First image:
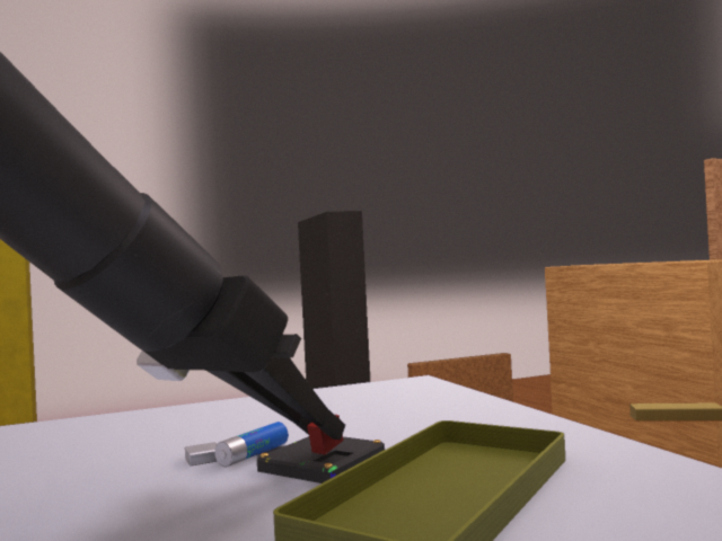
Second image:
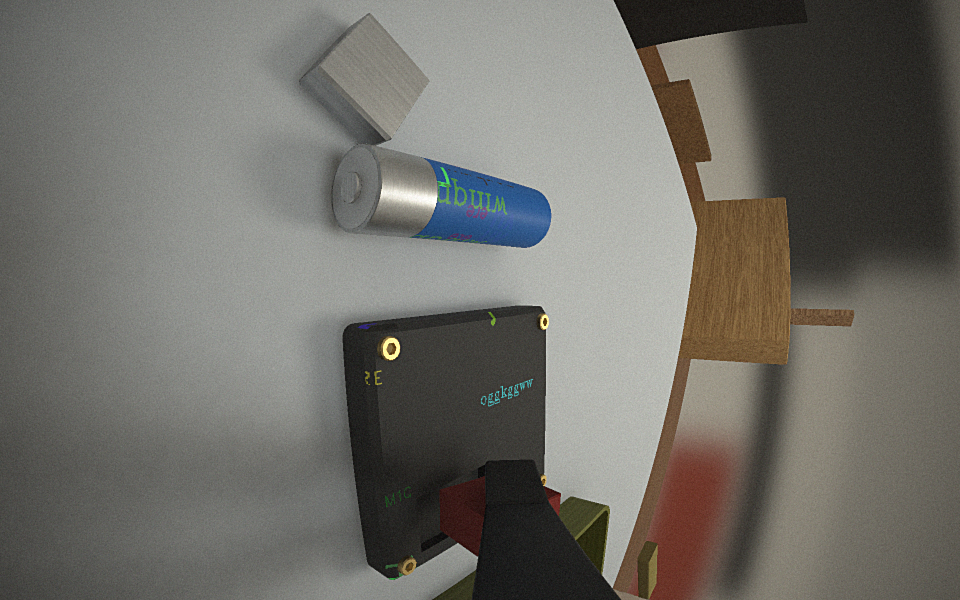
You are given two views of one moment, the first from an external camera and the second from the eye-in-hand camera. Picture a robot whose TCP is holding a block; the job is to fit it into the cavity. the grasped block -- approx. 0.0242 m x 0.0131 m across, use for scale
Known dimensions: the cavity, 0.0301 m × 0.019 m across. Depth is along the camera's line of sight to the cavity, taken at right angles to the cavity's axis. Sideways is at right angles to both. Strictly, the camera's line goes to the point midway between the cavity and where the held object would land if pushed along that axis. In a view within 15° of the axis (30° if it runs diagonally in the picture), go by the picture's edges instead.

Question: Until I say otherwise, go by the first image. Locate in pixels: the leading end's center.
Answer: [328, 446]
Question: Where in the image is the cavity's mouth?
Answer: [333, 456]
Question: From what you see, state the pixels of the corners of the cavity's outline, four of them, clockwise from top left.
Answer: [312, 460], [335, 450], [354, 452], [332, 464]
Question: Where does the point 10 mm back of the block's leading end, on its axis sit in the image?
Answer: [325, 434]
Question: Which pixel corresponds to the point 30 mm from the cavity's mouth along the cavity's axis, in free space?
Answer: [331, 418]
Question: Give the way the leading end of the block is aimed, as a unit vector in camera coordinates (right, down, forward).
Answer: [0.16, 0.97, 0.16]
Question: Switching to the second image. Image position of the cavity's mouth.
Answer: [455, 507]
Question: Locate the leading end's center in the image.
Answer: [473, 498]
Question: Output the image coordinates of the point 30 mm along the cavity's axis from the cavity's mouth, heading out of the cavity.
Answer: [539, 539]
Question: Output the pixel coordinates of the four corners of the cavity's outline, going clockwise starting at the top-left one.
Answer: [416, 498], [486, 463], [487, 513], [421, 552]
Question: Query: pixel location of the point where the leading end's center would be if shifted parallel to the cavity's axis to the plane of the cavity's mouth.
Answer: [455, 491]
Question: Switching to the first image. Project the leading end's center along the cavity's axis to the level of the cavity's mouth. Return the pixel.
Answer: [328, 455]
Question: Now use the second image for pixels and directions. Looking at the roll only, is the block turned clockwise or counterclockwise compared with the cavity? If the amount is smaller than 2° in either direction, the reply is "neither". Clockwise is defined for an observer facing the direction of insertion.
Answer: clockwise
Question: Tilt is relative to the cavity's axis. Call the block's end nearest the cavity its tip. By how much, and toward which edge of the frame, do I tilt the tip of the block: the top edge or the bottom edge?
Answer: 7° toward the bottom edge
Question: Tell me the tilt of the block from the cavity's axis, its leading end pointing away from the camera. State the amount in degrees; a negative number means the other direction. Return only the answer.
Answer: 9
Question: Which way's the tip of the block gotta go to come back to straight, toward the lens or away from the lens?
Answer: Toward
